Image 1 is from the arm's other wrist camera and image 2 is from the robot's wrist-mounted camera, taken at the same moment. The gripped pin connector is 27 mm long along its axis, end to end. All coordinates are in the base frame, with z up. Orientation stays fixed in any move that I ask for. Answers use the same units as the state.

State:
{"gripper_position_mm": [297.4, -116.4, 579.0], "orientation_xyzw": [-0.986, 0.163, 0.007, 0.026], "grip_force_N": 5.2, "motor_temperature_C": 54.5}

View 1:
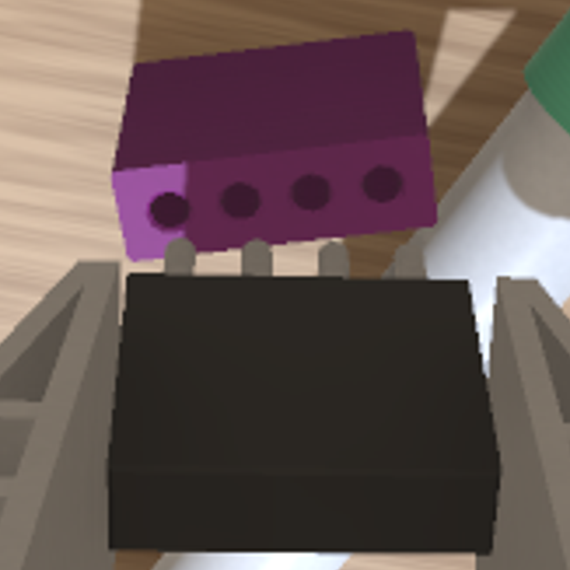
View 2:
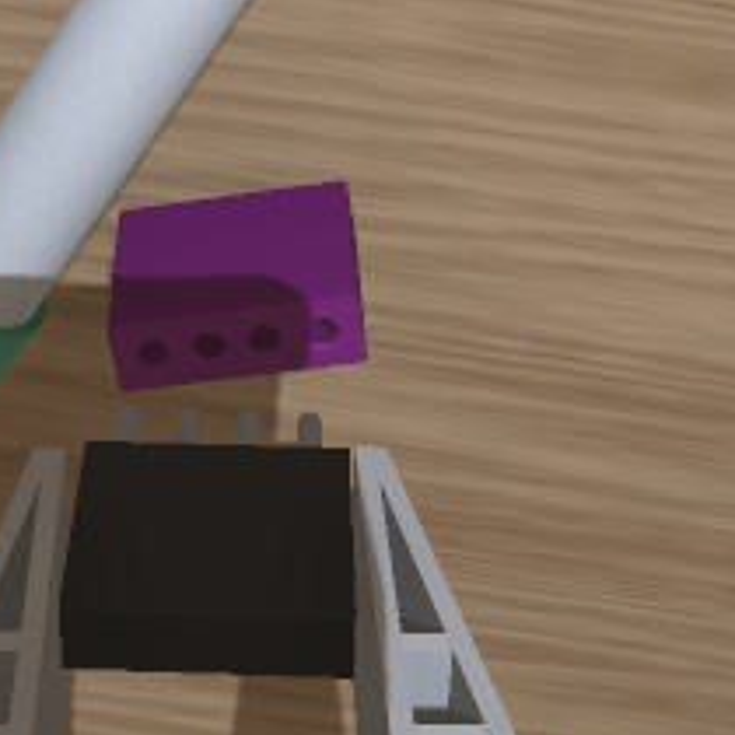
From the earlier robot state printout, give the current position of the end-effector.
[297.4, -116.4, 579.0]
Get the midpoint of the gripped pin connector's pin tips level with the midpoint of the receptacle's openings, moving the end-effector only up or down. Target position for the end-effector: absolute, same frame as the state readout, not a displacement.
[297.4, -116.4, 569.6]
